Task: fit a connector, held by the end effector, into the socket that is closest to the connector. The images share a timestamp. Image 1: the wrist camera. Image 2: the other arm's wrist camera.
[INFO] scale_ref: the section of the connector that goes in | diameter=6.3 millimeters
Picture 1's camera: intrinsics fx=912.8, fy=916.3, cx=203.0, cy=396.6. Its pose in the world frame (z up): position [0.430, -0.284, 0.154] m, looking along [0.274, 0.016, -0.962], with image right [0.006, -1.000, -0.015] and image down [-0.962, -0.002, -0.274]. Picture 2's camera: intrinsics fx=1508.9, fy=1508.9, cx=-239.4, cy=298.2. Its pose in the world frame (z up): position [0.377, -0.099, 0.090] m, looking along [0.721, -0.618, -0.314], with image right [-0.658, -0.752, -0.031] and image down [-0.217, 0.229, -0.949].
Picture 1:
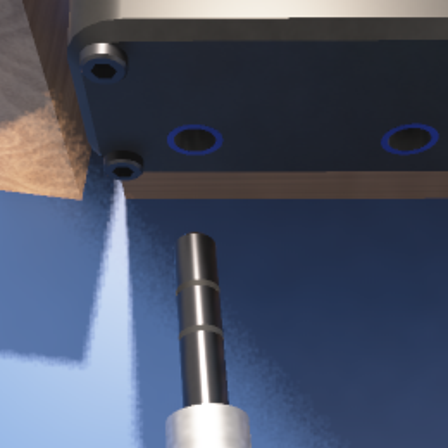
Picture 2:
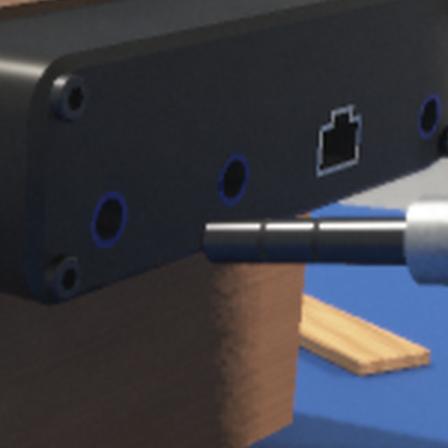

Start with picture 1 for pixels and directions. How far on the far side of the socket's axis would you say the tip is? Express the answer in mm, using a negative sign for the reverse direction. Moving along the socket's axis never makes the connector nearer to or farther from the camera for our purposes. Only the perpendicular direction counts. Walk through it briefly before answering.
Picture 1: tip at [194, 241], socket at [194, 140]
Picture 2: tip at [209, 241], socket at [109, 219]
Let g be the gap along the axis, d the offset away from picture 1's camera, and s the offset to the right in picture 1
s ≈ 0.0 mm
In picture 1 it looks 14.6 mm out along the axis: 0.85 g + 0.52 d = 14.6
In picture 2 it looks 0.0 mm across the axis (down is positive): 0.96 d - 0.29 s = 0.0
Solving: g = 17.2 mm, d = 0.0 mm
Answer: 0.0
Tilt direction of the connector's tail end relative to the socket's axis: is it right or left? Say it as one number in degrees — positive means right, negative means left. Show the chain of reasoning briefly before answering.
Tip at [194, 241]
30 mm back along its center line: [207, 422]
If it were straight, that would be at [192, 435]
The difference has a component of 14.3 px right
At about 7.2 px/mm, that's 14.3 / 7.2 = 2.0 mm
Its tail end leans asin(2.0 / 30) = 4° that way, so its tip points left
Answer: 4
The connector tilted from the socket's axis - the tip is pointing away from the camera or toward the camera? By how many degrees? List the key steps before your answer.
If it were straight, the connector would be seen about 64° from end-on
It's seen about 54° from end-on
Its tail end leans 64 - 54 = 10° toward the camera, so its tip points away from the camera
Answer: away, 10°
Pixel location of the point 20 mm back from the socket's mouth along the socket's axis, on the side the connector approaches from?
[193, 258]
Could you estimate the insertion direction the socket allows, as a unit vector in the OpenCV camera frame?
[0.01, -0.96, 0.27]
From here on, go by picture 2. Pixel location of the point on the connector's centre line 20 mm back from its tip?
[346, 241]
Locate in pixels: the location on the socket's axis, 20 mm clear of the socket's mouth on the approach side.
[227, 245]
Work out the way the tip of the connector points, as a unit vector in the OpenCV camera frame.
[-0.69, -0.02, 0.72]
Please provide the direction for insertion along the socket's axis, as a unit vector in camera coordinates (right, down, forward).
[-0.66, -0.22, 0.72]
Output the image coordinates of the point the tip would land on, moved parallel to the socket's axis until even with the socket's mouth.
[109, 219]
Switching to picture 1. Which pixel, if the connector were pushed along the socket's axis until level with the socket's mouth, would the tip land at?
[195, 140]
